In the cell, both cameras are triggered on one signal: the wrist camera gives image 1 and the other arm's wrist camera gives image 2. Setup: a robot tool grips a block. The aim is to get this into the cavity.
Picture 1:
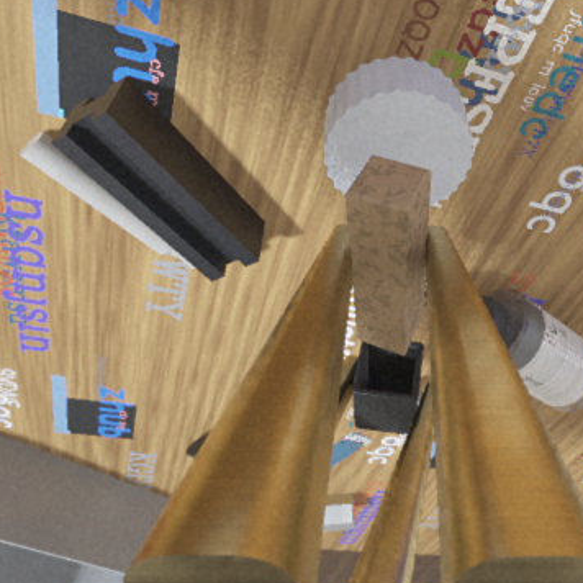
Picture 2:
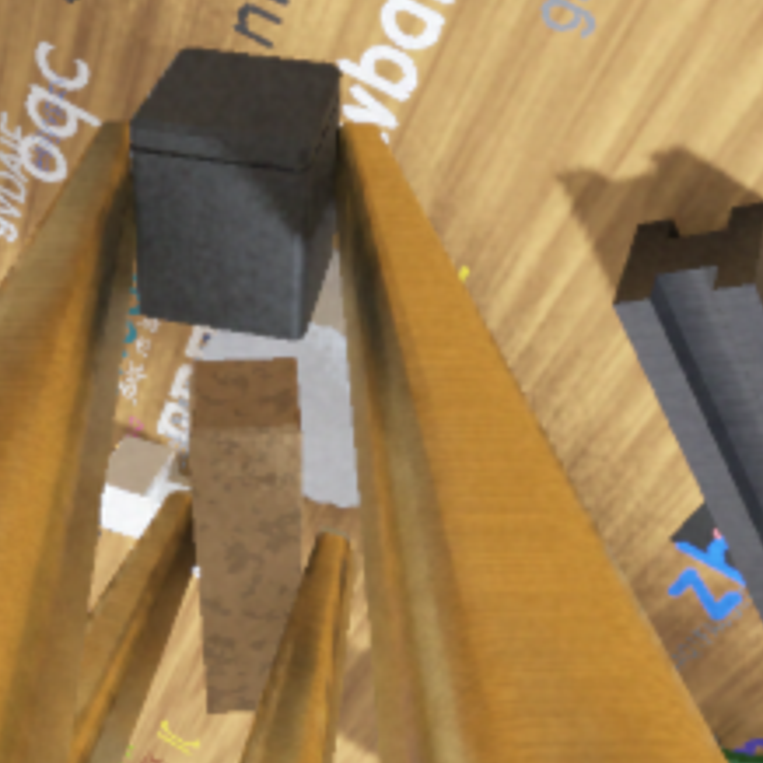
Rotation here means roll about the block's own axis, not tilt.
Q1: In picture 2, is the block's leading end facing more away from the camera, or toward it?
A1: Toward

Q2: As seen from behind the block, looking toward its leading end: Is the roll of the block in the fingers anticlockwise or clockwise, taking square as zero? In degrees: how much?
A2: Clockwise, 21.7°

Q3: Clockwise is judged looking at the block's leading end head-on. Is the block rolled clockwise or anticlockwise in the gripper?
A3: Anticlockwise

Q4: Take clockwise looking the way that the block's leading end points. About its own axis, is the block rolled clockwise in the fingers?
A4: Yes
